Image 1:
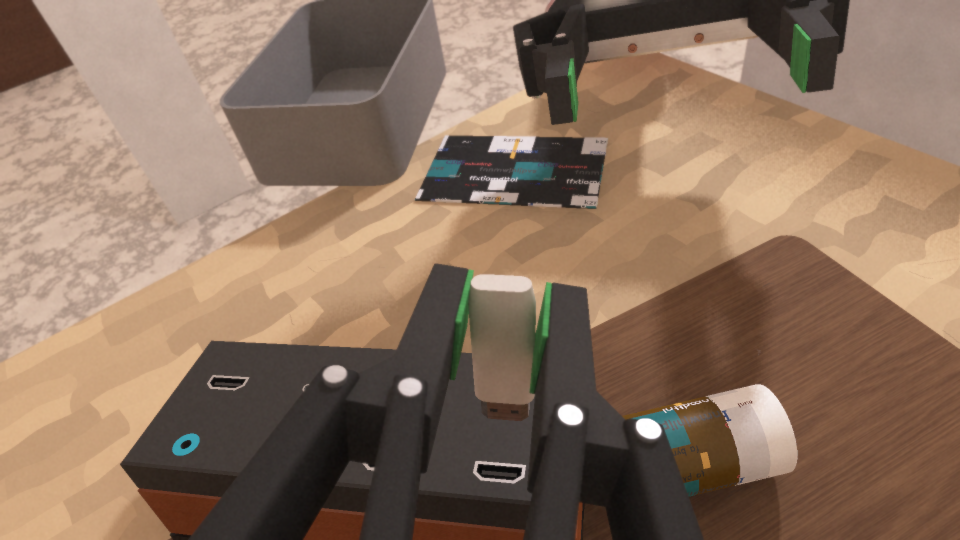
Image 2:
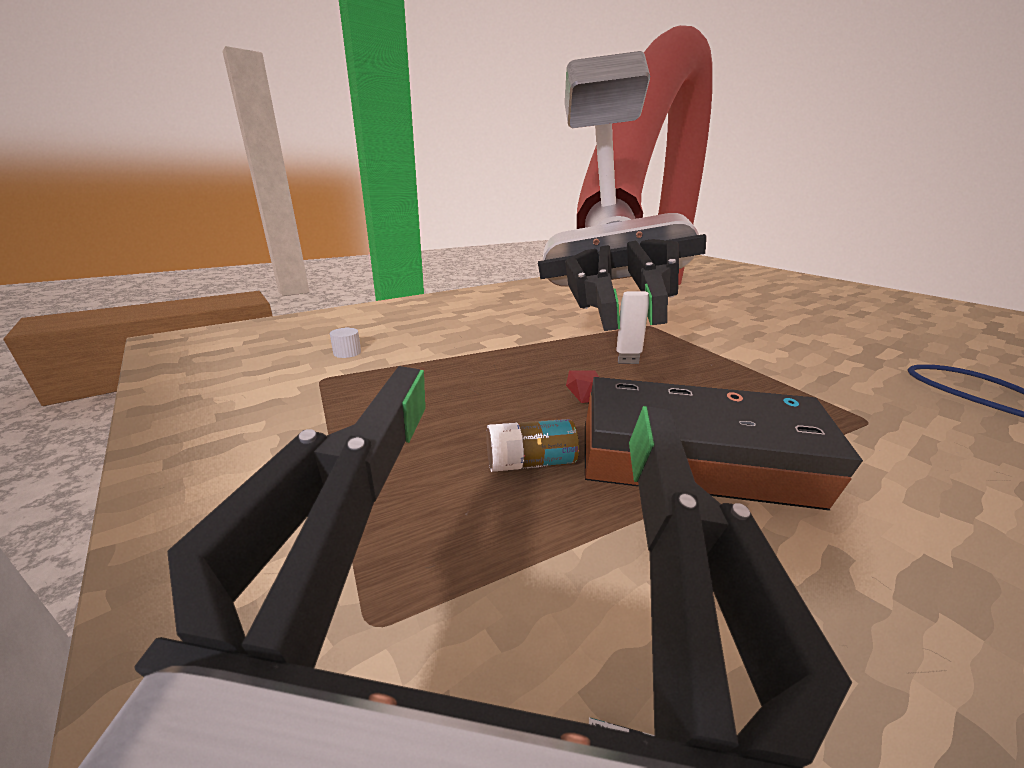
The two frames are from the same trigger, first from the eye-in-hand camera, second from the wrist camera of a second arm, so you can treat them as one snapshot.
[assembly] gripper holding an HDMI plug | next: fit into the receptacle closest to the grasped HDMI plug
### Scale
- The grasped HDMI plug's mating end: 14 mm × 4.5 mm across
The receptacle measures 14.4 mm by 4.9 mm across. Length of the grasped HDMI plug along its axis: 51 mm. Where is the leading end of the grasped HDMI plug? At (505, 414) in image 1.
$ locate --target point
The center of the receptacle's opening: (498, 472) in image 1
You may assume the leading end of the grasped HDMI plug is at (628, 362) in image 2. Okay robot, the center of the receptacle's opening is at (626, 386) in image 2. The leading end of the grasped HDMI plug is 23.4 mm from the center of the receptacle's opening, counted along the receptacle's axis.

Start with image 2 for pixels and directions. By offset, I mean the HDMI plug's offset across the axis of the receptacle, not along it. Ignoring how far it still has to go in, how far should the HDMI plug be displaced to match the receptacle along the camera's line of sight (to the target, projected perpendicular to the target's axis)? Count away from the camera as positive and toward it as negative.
+5 mm
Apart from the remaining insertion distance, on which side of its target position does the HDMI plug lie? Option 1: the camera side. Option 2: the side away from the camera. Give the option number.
1
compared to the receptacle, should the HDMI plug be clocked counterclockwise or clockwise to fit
clockwise
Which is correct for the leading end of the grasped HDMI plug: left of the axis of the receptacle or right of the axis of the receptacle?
Left
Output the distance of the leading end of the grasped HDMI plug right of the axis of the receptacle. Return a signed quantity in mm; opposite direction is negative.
-3
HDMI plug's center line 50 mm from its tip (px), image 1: (501, 284)
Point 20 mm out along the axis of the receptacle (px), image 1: (492, 432)
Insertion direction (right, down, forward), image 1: [0.11, 0.79, 0.60]
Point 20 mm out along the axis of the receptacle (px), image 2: (631, 363)
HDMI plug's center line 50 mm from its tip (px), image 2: (635, 294)
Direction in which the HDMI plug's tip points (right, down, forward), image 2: [0.06, 0.82, 0.57]
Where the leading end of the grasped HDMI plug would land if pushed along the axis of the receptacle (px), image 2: (622, 389)
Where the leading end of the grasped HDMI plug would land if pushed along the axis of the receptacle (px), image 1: (511, 461)
